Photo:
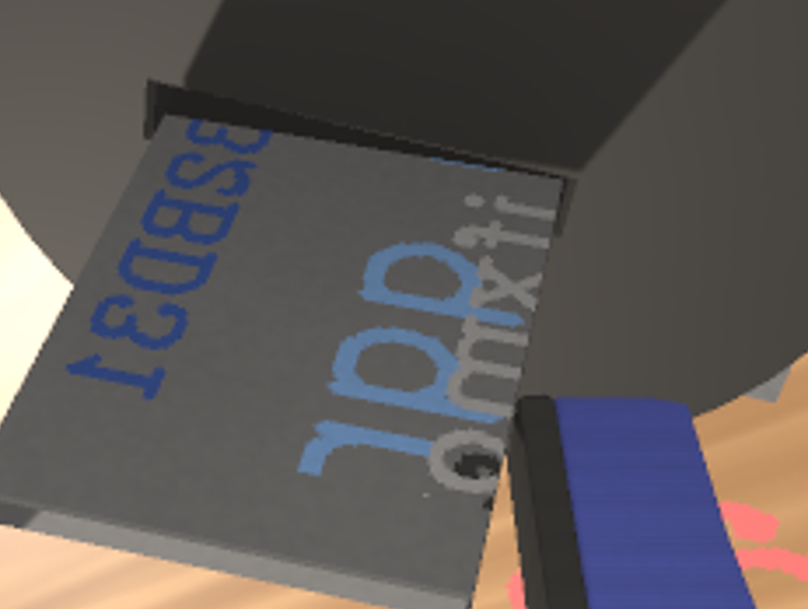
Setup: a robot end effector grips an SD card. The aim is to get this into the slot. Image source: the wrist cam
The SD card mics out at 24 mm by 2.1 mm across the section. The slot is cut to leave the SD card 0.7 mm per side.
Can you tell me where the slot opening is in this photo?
(353, 157)
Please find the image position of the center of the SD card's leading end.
(359, 159)
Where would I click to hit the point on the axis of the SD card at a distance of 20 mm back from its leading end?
(275, 383)
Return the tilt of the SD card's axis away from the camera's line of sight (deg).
37
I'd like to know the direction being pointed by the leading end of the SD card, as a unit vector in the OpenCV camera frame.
[0.26, -0.67, 0.70]
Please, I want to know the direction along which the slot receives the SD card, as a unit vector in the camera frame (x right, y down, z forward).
[0.26, -0.67, 0.70]
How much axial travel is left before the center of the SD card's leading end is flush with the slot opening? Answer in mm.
1.1 mm
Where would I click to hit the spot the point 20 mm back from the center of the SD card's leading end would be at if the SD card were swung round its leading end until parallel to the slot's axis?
(275, 383)
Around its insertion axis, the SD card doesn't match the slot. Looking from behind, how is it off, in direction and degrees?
Counter-clockwise by 5°
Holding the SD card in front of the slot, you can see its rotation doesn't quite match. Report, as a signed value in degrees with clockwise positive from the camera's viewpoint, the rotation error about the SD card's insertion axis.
-5 degrees
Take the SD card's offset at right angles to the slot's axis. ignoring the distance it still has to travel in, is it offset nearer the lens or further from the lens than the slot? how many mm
nearer the lens, 0.9 mm
